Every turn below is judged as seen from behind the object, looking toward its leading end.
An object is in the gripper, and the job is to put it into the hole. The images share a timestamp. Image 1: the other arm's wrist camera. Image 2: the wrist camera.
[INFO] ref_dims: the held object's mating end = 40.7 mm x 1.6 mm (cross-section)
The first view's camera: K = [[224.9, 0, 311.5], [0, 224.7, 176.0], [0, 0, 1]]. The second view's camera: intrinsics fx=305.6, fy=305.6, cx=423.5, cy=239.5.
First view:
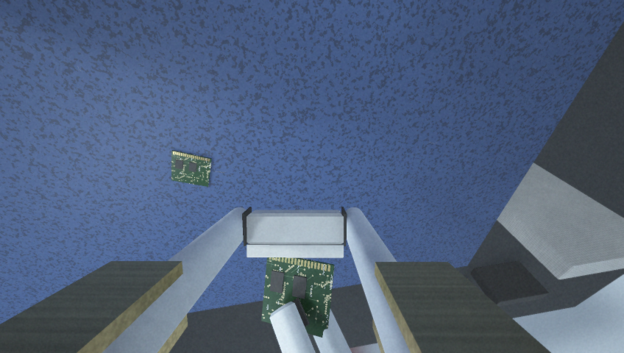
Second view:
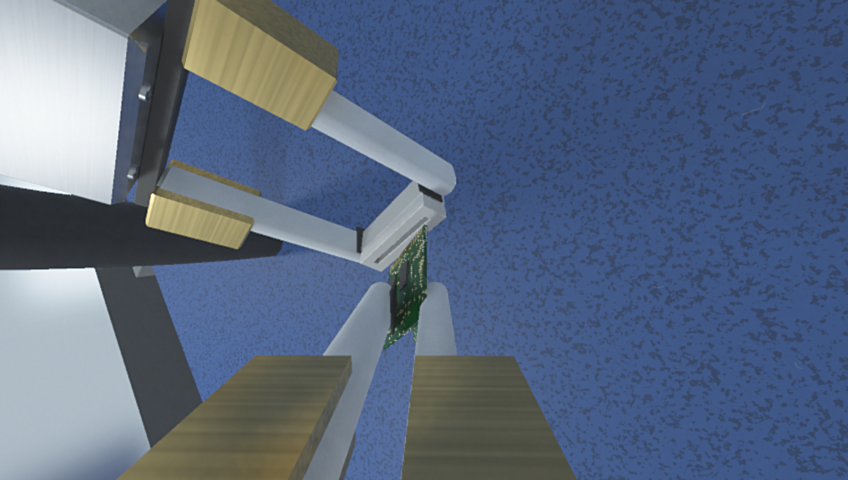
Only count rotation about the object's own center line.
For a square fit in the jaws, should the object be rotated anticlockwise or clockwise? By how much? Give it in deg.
anticlockwise, 28.2°
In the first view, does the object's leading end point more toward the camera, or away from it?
toward
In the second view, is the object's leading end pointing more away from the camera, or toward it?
away
